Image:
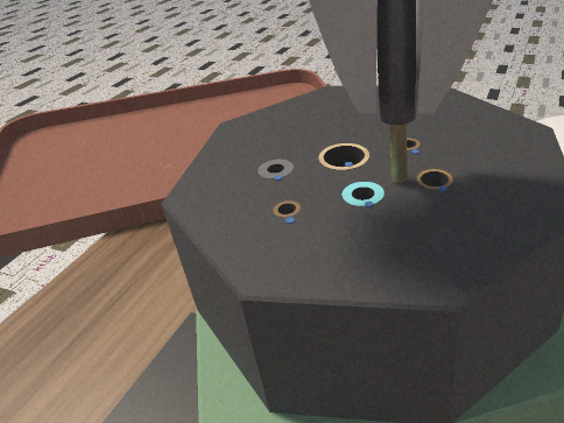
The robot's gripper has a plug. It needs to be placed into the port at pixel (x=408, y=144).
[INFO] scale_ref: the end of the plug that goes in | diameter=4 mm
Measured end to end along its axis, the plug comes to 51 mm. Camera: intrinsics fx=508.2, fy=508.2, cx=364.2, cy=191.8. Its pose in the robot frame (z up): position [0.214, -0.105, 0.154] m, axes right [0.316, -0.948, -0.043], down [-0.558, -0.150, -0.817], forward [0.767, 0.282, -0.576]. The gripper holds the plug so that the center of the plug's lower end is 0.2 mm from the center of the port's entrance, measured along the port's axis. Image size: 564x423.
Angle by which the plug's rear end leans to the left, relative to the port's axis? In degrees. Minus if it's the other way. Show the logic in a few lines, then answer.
Tip at (399, 180)
30 mm back along its center line: (396, 67)
If it were straight, that would be at (398, 67)
The difference has a component of 2.3 px to the left
At about 4.58 px/mm, that's 2.3 / 4.58 = 0.5 mm
Its rear end leans asin(0.5 / 30) = 1° that way, so its tip points to the right
Answer: +1
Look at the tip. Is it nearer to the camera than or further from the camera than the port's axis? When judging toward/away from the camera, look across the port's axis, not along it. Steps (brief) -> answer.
Tip at (399, 180), port at (408, 144)
Gap along the axis ≈ 0.2 mm
Pushed straight in, it lands at (399, 181)
Its miss has a component of 37.1 px nearer to the camera
Scale that way ≈ 1.97 px/mm
Offset = 37.1 / 1.97 = 18.8 mm
Answer: Nearer
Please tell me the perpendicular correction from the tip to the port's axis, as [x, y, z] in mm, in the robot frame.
[18.9, 2.4, 0.0]
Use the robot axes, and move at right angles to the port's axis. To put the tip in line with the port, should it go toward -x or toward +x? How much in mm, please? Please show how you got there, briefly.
Move to the right ≈ 2.5 mm, along [0.25, -0.97, 0.00]
Move further from the camera ≈ 18.9 mm, along [0.97, 0.25, 0.00]
x: 2.5 × 0.25 + 18.9 × 0.97 = 19.0 mm
Answer: +x, 19.0 mm
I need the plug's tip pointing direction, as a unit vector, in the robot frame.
[0.01, -0.02, -1.00]
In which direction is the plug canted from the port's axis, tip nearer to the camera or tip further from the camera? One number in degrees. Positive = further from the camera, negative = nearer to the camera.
0
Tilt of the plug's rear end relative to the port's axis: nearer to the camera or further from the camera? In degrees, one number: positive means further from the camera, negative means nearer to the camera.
0
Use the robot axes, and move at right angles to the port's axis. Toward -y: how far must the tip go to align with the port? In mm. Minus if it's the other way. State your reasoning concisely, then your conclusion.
Move to the right ≈ 2.5 mm, along [0.25, -0.97, 0.00]
Move further from the camera ≈ 18.9 mm, along [0.97, 0.25, 0.00]
y: 2.5 × -0.97 + 18.9 × 0.25 = 2.3 mm
Answer: -2.3
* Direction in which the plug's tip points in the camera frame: [0.06, 0.82, 0.58]
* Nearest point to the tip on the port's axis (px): (408, 143)
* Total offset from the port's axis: 19.0 mm
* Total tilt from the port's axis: 1°
